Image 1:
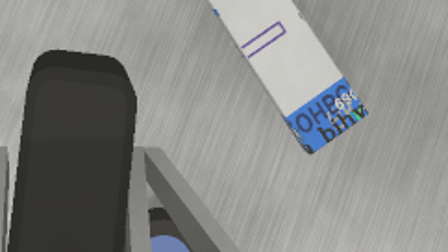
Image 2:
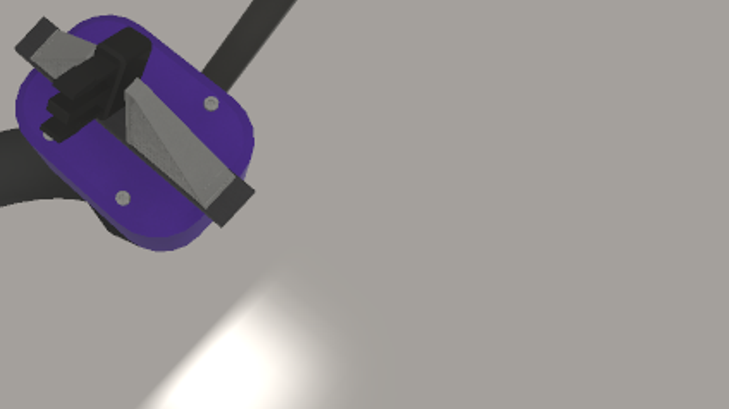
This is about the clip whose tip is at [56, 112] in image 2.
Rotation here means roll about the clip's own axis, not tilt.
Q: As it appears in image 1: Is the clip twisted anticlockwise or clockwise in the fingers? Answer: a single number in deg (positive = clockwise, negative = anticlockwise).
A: 7

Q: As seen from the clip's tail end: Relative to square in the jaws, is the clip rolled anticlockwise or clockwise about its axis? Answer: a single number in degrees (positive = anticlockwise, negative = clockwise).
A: -7
